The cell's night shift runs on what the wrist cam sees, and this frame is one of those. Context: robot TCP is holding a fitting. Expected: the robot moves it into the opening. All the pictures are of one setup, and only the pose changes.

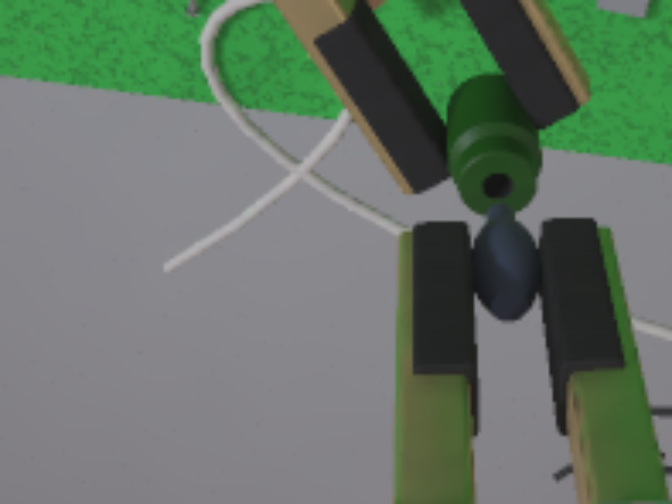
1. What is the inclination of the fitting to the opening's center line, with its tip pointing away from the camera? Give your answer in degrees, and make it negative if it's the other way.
0

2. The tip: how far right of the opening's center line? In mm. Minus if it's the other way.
0.0

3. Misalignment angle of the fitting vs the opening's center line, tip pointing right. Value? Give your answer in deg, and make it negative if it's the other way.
0

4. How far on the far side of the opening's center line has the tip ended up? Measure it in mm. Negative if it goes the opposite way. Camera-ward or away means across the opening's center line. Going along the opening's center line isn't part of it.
0.0

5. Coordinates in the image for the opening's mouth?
(497, 186)

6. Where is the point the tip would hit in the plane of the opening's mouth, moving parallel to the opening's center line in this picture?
(497, 186)

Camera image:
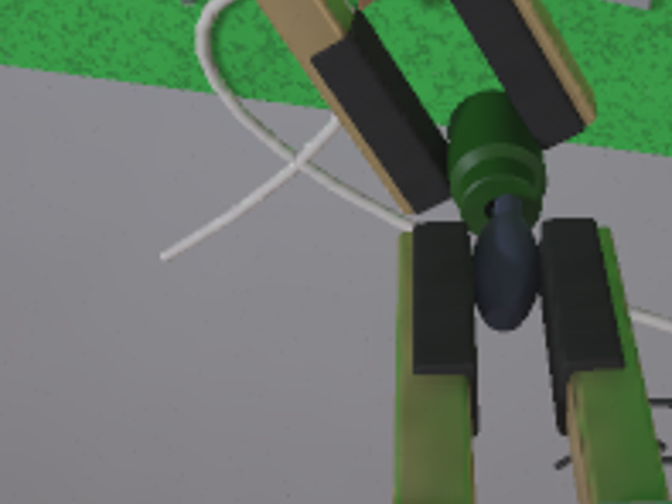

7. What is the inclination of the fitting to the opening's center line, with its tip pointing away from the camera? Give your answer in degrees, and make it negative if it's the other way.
-10

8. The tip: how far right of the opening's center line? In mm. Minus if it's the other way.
+1.4

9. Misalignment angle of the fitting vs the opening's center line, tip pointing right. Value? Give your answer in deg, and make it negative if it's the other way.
+6

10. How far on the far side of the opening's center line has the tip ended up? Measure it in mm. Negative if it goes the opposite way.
-1.6

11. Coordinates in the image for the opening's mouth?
(500, 210)

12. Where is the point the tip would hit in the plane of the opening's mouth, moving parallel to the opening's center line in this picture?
(508, 201)

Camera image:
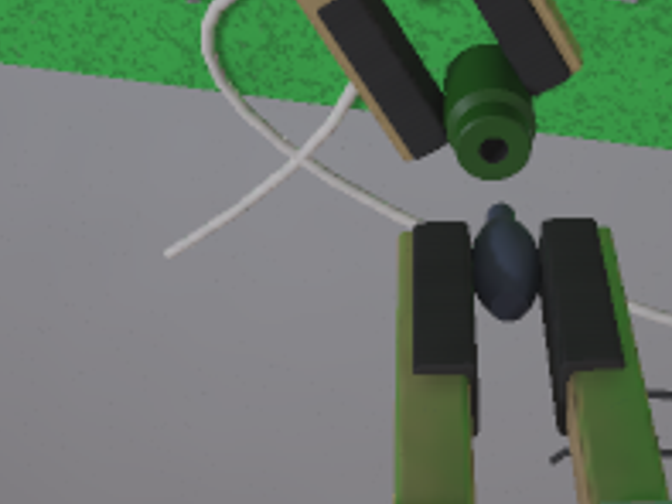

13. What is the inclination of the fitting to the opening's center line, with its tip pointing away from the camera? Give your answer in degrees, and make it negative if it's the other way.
0

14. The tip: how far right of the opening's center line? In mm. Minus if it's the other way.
0.0

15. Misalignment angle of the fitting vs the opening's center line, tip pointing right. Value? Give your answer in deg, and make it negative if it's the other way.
0

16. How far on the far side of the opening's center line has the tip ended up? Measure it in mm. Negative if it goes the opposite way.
0.0

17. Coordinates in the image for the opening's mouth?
(493, 150)

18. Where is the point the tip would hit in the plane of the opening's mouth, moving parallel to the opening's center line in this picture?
(493, 150)

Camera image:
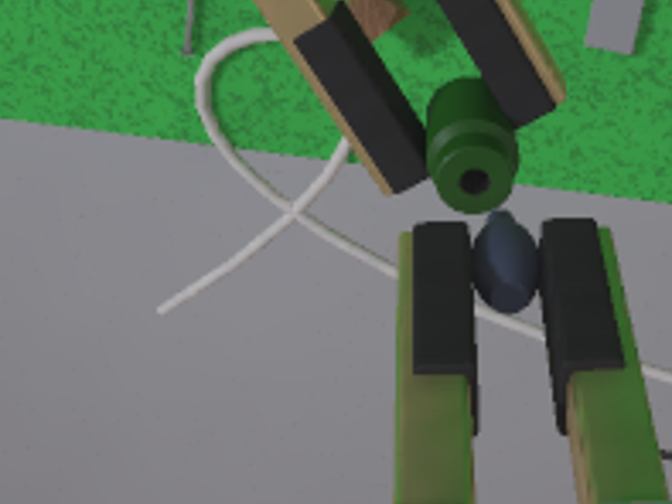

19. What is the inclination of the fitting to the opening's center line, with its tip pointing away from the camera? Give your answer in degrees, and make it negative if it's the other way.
+3

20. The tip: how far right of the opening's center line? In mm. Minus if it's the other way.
+3.9

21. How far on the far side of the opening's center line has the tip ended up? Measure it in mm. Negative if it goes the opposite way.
+1.6

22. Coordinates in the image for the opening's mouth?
(474, 182)

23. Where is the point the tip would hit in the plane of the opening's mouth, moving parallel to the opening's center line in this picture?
(496, 188)

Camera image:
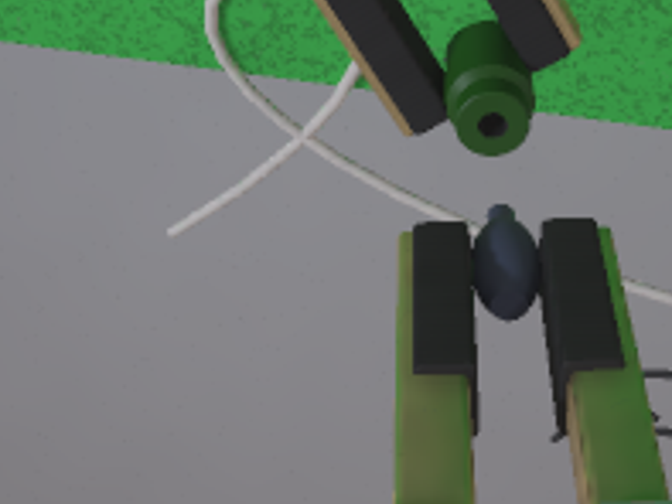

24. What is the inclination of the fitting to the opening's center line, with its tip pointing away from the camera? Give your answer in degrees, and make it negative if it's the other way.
+2

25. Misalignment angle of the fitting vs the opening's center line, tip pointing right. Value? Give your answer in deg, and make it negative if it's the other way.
0

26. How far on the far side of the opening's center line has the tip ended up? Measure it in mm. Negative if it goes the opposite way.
+1.8

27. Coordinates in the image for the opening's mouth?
(492, 125)

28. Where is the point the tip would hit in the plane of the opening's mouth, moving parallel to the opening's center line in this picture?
(493, 133)

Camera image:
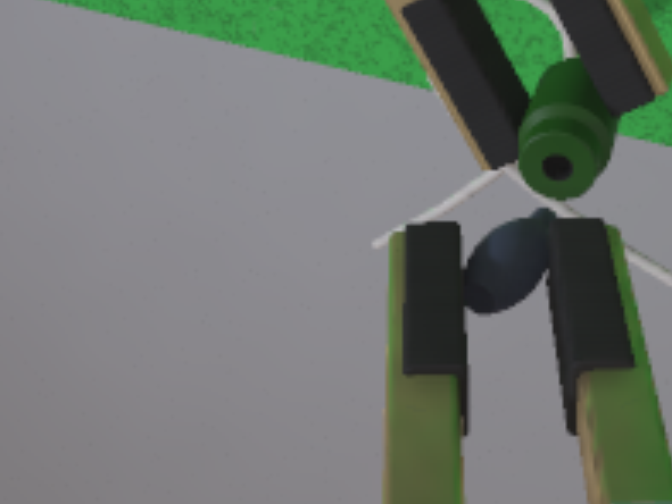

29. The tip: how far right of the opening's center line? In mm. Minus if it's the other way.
+0.8

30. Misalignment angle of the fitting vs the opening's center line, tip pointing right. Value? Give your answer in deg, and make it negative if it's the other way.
+15

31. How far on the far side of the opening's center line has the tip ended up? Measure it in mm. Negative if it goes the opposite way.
+2.8

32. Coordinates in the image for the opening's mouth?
(557, 167)

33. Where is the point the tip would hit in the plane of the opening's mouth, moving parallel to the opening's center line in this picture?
(558, 182)

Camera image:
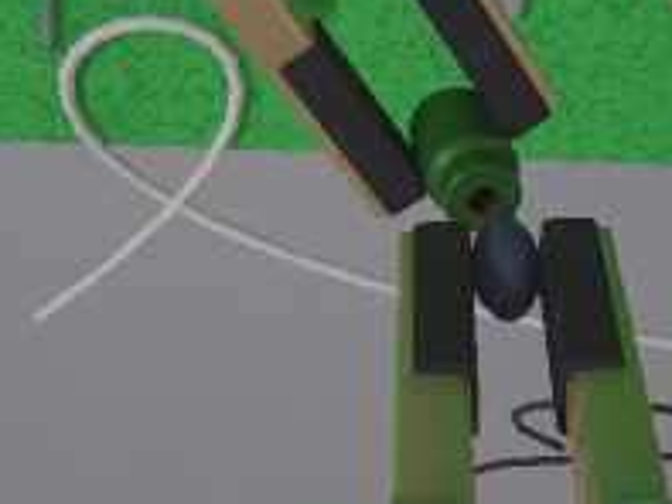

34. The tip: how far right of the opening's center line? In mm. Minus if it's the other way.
+1.8

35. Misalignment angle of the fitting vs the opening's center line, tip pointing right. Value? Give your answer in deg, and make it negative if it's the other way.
+10

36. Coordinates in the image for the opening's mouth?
(483, 200)

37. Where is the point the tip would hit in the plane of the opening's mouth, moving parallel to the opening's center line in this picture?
(493, 197)

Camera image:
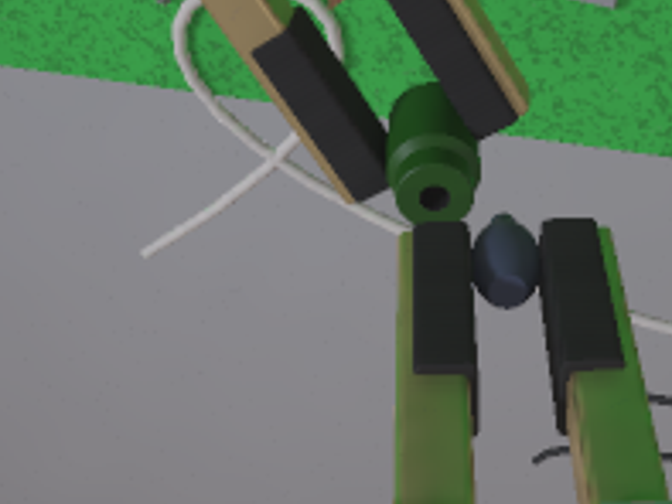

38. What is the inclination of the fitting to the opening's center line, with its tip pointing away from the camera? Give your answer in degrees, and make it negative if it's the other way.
+13

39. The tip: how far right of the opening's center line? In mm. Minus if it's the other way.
+11.6

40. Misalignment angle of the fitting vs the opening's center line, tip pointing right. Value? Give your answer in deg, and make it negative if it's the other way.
+1

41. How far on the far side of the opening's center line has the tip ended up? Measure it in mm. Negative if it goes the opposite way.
+0.7

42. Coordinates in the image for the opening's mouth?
(434, 198)

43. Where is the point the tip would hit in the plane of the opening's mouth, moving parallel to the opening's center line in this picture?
(500, 197)
